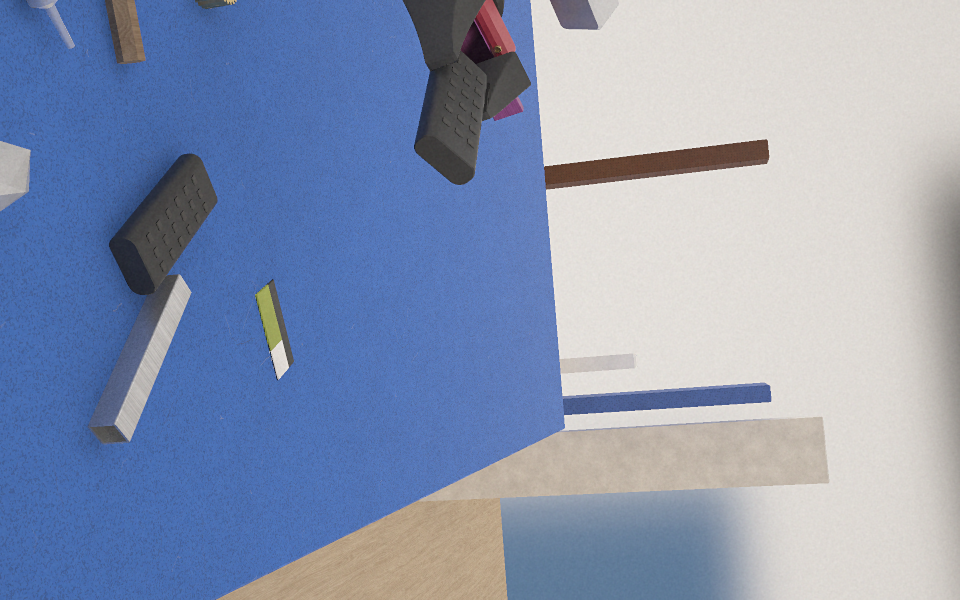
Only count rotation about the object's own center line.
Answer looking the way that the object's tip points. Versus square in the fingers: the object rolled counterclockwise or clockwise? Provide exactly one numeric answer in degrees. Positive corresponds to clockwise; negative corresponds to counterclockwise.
19.8
